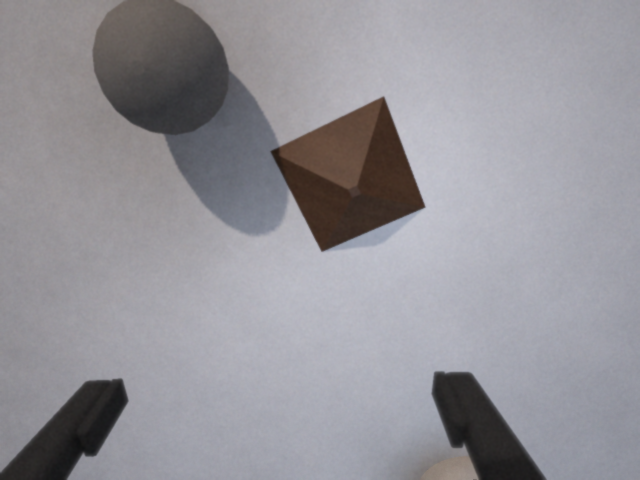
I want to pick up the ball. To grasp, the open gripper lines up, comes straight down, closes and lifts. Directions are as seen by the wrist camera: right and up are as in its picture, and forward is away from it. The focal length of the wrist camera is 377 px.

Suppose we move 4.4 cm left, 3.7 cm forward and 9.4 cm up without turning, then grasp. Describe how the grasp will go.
It's held firmly, and lifts cleanly.

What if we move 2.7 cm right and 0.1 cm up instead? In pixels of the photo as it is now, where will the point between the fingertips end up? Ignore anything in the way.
(394, 379)

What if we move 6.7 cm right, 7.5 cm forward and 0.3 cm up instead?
(454, 311)
